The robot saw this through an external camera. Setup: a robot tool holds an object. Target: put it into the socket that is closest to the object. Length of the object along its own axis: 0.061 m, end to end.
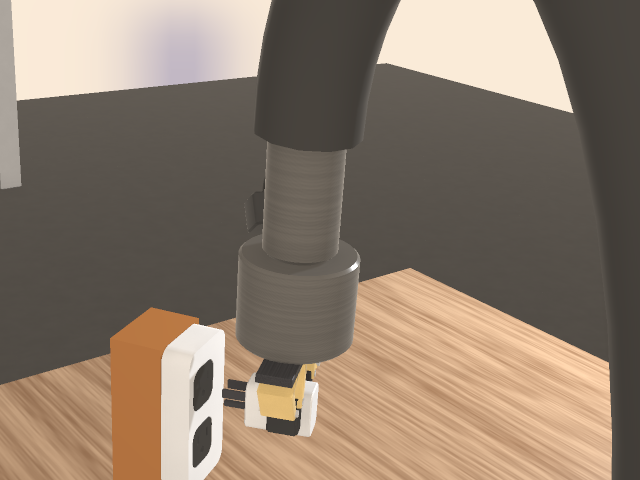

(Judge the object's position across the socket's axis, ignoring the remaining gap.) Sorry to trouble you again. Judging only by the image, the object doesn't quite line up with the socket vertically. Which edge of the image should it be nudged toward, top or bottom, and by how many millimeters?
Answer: Top, 2.8 mm
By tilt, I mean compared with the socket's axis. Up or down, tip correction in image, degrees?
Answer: Up 4°
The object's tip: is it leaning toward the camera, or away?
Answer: toward
